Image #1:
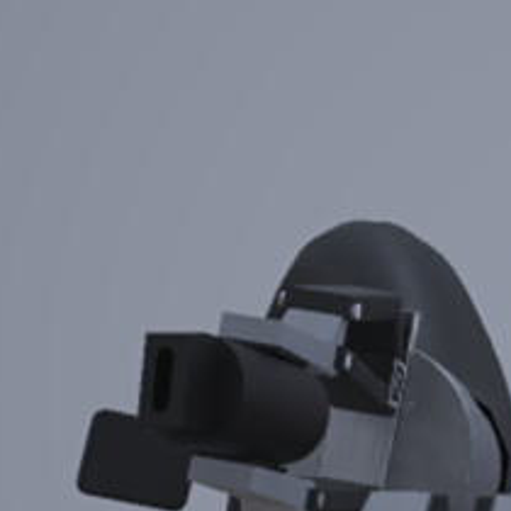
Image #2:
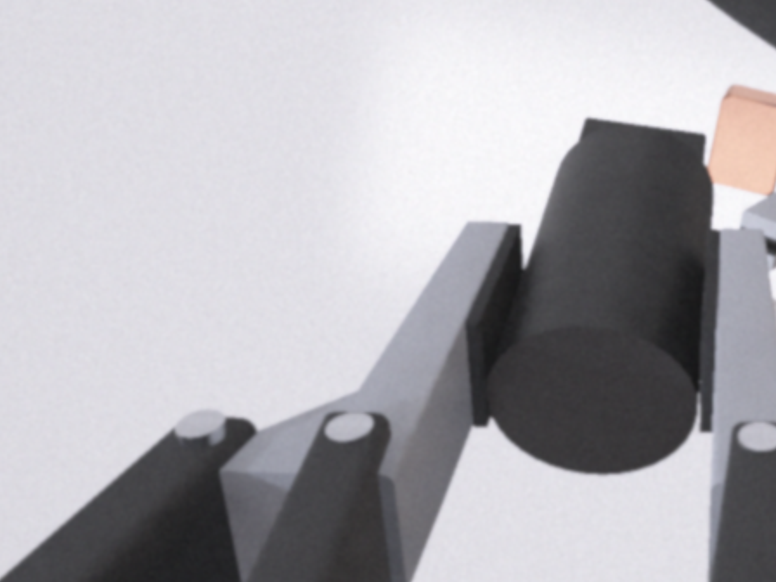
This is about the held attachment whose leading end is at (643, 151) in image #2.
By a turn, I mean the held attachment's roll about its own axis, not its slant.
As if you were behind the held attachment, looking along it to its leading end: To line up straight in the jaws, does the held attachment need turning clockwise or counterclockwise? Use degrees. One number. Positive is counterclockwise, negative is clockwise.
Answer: 7
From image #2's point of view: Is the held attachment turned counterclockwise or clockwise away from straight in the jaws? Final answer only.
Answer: clockwise
